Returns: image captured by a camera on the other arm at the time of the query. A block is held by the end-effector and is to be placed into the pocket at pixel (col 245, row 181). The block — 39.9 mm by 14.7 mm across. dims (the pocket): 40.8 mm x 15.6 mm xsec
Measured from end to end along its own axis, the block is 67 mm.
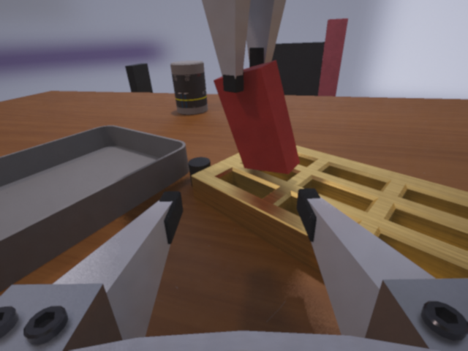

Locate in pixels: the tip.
(270, 166)

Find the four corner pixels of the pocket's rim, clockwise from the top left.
(217, 176), (232, 168), (276, 186), (261, 196)

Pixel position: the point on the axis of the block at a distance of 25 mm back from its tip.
(261, 134)

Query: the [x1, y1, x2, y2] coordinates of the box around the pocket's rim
[217, 168, 276, 196]

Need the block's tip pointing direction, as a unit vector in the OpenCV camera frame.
[0.32, 0.84, 0.44]

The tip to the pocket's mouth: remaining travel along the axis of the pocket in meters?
0.0071 m

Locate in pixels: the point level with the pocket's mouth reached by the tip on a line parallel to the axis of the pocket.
(270, 174)

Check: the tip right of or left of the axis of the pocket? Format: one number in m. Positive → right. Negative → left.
0.0176

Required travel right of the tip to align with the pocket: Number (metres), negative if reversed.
-0.0176

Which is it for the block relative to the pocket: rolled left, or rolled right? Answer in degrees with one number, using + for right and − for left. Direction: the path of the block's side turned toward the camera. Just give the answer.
0.0

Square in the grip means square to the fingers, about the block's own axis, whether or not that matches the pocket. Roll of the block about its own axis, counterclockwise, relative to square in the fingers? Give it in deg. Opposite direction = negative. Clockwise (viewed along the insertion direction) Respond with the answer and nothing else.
-1.2

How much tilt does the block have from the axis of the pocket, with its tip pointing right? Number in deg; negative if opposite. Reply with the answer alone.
16.6

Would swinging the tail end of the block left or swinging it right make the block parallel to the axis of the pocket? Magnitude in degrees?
right, 16.6 deg

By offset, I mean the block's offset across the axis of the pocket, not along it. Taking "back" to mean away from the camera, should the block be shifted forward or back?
forward

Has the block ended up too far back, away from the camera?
Yes
